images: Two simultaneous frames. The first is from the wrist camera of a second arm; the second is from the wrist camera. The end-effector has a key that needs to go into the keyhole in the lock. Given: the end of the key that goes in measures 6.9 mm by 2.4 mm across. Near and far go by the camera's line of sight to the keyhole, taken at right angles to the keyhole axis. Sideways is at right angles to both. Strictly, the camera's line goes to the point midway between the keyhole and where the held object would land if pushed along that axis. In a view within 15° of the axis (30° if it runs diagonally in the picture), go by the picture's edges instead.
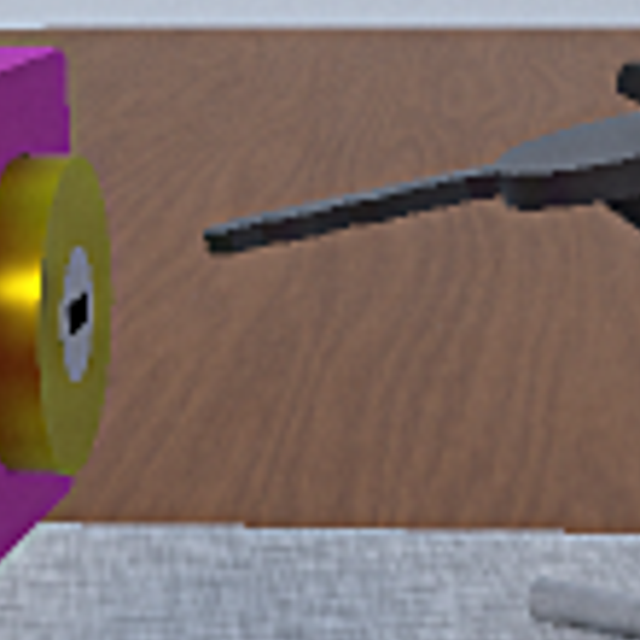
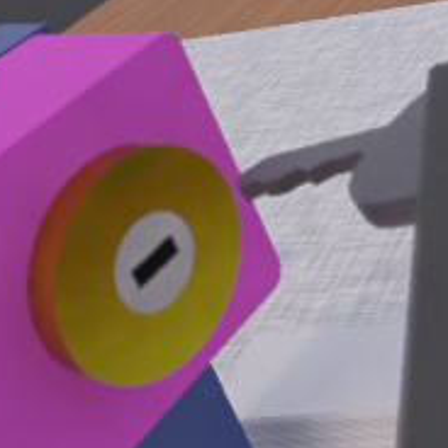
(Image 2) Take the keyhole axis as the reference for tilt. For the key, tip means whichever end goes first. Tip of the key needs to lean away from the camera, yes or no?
No

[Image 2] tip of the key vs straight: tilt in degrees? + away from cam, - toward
+8.7°

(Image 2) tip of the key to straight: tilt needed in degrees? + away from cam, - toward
-8.7°

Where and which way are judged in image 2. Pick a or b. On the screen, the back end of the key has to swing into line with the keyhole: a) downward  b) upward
a

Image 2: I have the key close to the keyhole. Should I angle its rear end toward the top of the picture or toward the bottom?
Bottom

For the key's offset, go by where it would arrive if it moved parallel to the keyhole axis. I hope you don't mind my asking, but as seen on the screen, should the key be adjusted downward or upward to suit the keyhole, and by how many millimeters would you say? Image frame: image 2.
Downward, 11.3 mm

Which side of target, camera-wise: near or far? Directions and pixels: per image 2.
Far.

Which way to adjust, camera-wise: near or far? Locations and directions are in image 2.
Near.
